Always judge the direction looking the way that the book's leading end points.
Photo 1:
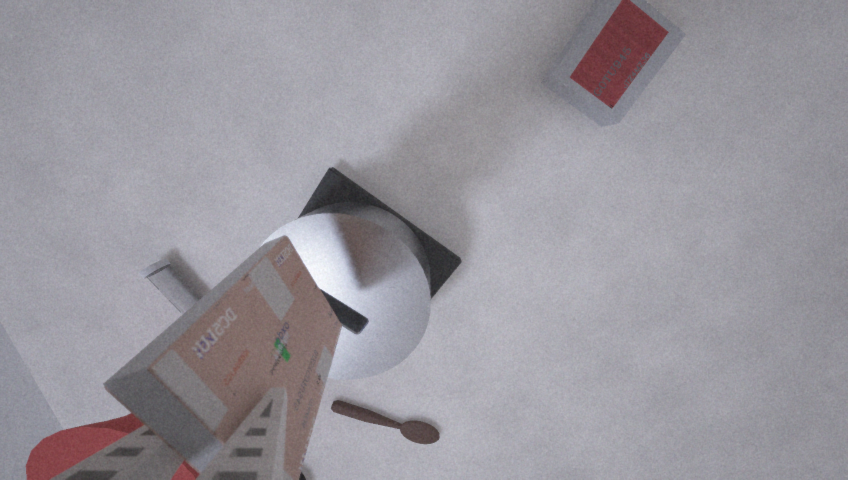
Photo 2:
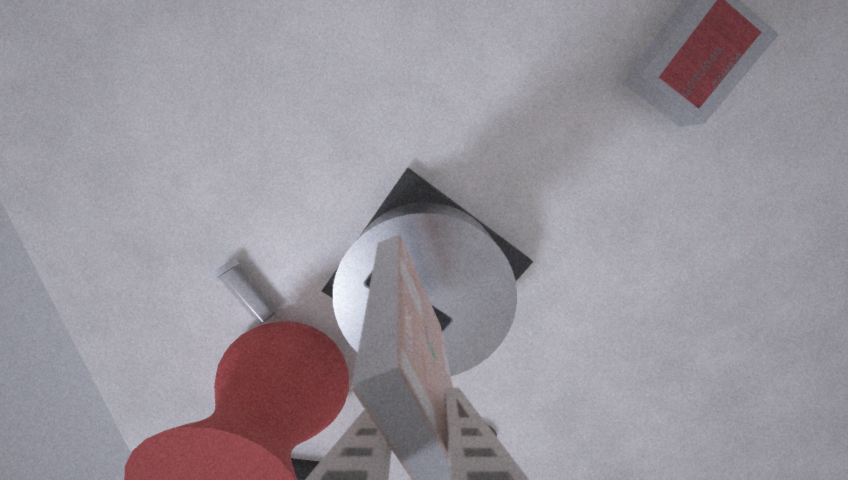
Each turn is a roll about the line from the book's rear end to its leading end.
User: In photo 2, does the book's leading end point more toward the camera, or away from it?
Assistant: Away
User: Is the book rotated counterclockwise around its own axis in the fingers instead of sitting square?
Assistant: Yes
